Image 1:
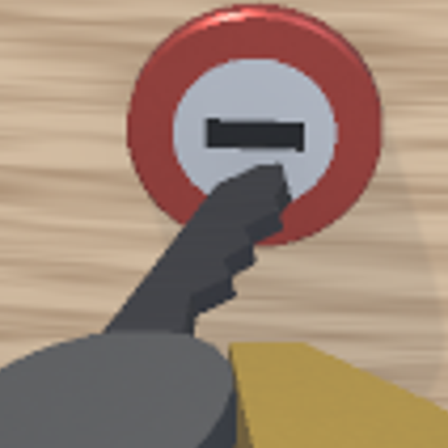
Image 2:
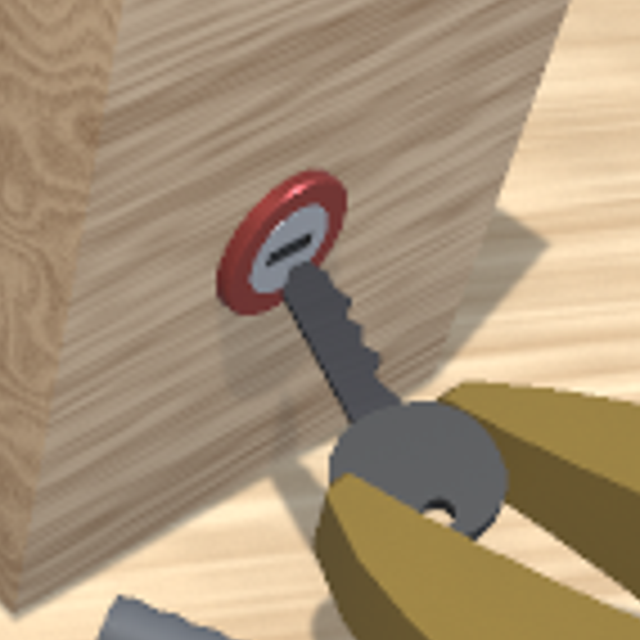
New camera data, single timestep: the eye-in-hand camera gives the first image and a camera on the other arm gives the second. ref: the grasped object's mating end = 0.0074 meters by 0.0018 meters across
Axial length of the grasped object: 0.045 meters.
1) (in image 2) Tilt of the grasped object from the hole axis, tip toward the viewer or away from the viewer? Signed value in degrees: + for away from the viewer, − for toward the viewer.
8

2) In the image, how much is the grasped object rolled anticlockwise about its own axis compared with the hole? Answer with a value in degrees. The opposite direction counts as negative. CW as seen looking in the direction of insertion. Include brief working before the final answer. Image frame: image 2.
Across its tip, its midline runs from (291, 270) to (307, 264)
Matched to the hole, that would run from (292, 268) to (307, 265)
So it's rolled about 17° anticlockwise
=> 17

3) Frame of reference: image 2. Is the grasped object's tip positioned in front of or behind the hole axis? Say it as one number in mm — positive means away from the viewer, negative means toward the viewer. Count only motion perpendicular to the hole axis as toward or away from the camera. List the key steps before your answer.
Image 2: tip at (299, 267), hole at (289, 249)
Image 1: tip at (272, 173), hole at (254, 135)
Let g be the gap along the axis, d the offset away from image 2's camera, and s the offset downward in image 2
s ≈ 0.9 mm
In image 2 it looks 2.5 mm out along the axis: 0.89 g + 0.45 d = 2.5
In image 1 it looks 1.7 mm across the axis (right is positive): 0.73 d - 0.68 s = 1.7
Solving: g = 1.2 mm, d = 3.2 mm
=> 3.2

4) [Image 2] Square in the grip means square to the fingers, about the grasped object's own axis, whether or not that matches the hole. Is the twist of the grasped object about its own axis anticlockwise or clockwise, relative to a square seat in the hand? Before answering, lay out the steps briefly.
Across its tip, its midline runs from (291, 270) to (307, 264)
Square in the fingers, that would run from (292, 268) to (307, 266)
So it's rolled about 20° anticlockwise
=> Anticlockwise
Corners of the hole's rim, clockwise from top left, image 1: (205, 118), (304, 122), (303, 151), (204, 147)
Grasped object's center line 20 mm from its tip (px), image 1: (175, 309)
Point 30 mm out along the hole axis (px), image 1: (240, 311)
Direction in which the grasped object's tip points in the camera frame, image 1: [0.45, -0.32, 0.84]
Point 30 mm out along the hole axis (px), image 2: (463, 383)
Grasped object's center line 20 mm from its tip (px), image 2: (364, 385)
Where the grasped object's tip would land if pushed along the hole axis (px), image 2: (293, 262)
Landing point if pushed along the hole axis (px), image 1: (272, 167)
